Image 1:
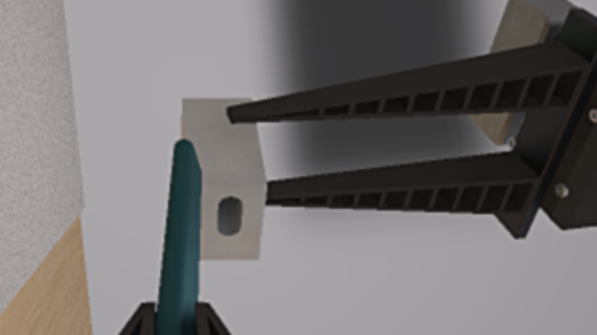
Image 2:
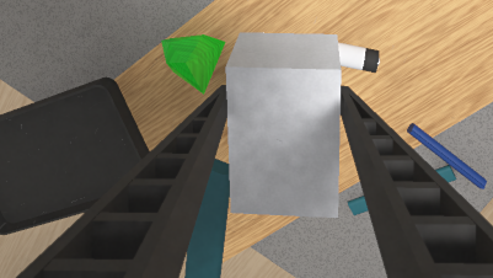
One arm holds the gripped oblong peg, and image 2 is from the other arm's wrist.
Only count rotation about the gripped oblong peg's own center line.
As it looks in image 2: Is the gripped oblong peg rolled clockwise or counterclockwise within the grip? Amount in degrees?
clockwise, 17 degrees
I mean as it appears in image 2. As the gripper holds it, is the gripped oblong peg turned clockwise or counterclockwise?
clockwise
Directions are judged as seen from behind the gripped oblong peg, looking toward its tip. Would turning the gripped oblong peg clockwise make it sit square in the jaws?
yes
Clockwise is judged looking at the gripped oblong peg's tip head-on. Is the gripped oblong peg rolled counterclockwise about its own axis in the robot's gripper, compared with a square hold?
no
